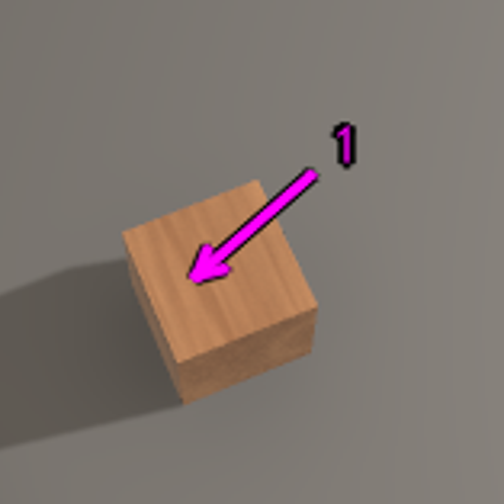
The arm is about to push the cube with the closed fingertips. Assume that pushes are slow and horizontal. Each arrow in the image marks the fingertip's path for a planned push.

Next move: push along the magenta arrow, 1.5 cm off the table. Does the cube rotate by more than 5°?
Yes
